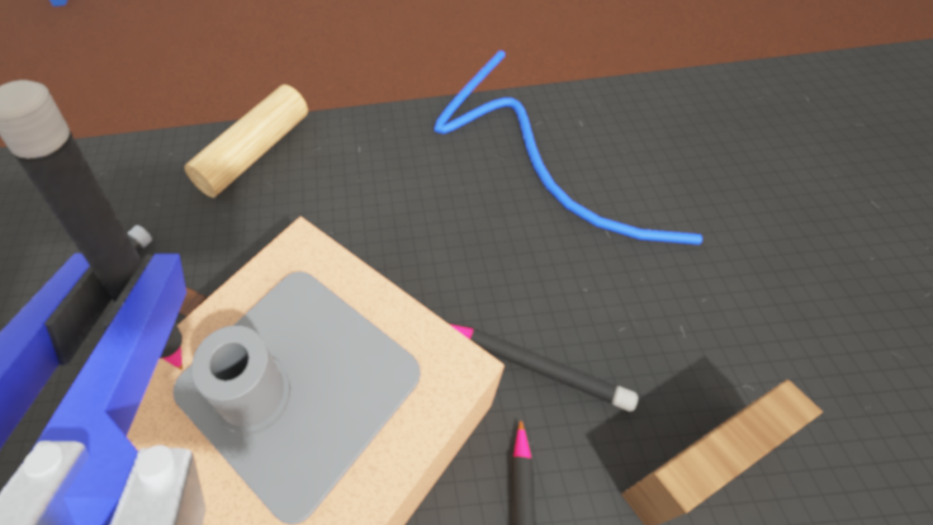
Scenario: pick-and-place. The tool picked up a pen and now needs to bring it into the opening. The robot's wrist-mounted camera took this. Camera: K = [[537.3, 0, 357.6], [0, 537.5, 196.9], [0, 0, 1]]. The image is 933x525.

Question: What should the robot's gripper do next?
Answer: Swing the pen's upper end 4° left and 3° down in the image, pivoting on its leading end. Move the pen 17.4 mm up in the image. Then push it straight in.
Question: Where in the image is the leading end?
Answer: (181, 368)
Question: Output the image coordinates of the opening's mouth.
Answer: (229, 360)
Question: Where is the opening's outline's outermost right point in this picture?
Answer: (248, 360)
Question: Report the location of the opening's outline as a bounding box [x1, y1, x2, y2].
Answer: [209, 342, 248, 380]
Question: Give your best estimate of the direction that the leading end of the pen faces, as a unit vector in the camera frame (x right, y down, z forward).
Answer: [0.02, 0.66, 0.75]
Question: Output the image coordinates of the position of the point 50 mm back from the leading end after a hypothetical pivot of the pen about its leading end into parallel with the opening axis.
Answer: (103, 282)
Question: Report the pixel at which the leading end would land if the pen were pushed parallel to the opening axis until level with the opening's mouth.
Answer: (218, 409)
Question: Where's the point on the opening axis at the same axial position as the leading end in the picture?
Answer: (195, 313)
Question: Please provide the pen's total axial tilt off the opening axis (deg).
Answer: 5°
